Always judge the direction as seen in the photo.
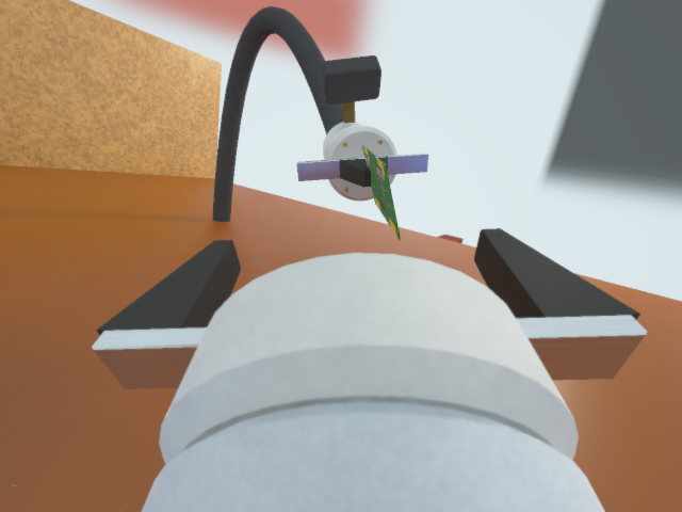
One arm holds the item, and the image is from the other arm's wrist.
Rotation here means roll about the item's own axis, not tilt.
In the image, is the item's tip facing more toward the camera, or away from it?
toward

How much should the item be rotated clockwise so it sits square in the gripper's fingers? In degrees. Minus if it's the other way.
+12

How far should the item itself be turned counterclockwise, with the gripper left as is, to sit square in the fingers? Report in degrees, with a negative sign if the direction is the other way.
-12
